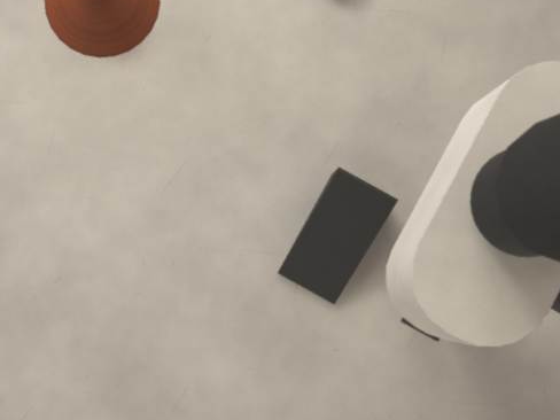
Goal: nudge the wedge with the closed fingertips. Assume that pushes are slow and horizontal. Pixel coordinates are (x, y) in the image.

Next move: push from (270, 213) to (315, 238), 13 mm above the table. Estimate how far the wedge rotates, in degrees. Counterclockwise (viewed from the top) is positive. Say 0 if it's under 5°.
15
